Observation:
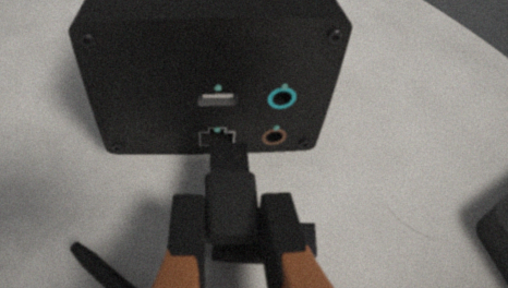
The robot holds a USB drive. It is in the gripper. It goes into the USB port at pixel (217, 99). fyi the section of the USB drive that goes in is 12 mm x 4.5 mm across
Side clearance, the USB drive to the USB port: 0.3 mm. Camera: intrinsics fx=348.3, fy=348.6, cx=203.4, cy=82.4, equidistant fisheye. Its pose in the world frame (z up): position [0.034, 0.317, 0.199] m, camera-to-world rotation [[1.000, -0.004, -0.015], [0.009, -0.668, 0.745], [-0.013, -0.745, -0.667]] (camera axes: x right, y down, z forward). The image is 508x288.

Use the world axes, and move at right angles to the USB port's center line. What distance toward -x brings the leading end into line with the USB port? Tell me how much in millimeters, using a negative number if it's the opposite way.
3.2
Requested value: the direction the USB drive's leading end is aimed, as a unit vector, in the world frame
[-0.01, 1.00, 0.00]
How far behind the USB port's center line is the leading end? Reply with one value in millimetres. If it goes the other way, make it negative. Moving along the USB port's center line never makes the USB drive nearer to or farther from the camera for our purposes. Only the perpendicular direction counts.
11.9
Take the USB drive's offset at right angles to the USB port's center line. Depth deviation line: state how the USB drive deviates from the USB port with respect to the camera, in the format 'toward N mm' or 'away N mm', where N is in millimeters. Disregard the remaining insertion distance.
away 11.9 mm
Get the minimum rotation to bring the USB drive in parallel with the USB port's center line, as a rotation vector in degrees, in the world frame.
[0, 0, 1]
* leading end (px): (228, 146)
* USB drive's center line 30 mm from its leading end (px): (232, 230)
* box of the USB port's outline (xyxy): [198, 93, 237, 105]
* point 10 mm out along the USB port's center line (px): (219, 123)
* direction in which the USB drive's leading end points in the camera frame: [0.00, -0.67, 0.75]
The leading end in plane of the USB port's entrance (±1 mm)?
no
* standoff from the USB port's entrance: 10.0 mm
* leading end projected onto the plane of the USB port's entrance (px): (226, 123)
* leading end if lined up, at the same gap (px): (219, 123)
